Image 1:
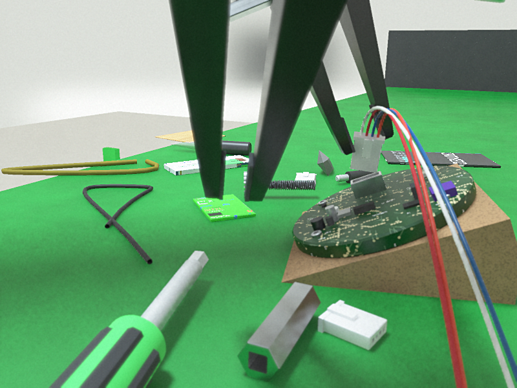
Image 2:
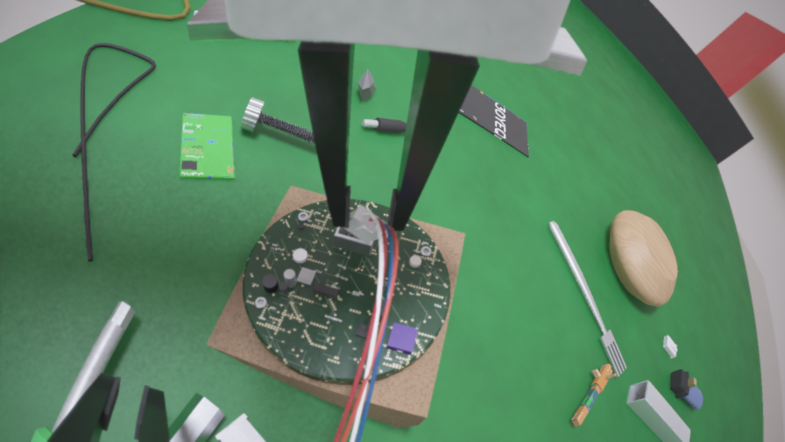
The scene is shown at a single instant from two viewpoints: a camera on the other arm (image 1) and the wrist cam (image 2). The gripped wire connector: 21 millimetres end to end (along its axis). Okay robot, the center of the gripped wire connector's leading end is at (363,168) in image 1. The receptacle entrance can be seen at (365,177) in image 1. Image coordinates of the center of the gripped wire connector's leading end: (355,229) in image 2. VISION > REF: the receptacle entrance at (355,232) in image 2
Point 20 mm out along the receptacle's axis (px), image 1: (354,144)
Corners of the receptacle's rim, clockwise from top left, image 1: (352,180), (378,171), (379,174), (352,183)
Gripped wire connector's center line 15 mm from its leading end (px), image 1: (367,145)
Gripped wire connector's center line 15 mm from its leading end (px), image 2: (367,224)
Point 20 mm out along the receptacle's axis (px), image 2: (357,205)
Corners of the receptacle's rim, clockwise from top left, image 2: (341,223), (372,232), (369,242), (337,233)
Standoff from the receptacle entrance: 5.9 mm
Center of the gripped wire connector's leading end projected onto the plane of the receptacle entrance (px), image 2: (355,236)
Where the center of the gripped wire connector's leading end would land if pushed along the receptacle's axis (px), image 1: (366,178)
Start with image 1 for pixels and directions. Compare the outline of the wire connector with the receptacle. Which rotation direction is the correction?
Counterclockwise
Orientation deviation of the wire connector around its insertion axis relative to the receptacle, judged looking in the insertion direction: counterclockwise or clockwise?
clockwise
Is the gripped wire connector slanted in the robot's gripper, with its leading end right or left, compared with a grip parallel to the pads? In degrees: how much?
19.2° left
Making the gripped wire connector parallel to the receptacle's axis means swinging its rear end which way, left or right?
Left
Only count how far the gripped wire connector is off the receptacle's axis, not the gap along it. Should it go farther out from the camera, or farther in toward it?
Farther out from the camera, 2.2 mm.
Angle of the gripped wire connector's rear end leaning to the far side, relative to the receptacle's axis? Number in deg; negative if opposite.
-22.7
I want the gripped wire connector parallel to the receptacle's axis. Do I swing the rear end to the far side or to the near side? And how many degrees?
22.7° to the far side
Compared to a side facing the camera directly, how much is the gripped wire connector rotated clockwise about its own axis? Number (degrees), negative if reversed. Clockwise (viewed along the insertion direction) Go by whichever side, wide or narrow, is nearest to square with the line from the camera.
-1.4
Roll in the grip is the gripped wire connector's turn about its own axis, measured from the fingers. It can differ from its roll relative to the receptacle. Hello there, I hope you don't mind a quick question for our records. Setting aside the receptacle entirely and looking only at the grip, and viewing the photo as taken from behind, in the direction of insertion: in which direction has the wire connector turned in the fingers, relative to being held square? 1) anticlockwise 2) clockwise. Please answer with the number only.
2
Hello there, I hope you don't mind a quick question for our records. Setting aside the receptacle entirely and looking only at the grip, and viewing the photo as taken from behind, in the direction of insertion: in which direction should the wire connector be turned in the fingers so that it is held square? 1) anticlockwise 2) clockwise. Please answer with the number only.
1
